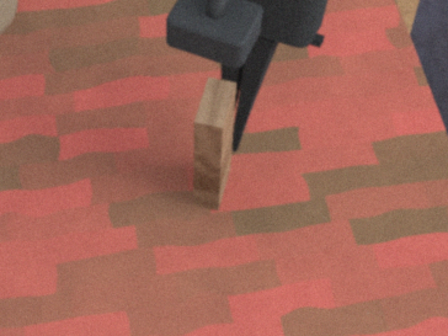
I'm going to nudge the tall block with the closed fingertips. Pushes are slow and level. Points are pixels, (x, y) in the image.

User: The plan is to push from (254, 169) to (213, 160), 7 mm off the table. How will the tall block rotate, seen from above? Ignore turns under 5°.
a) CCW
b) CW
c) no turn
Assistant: a
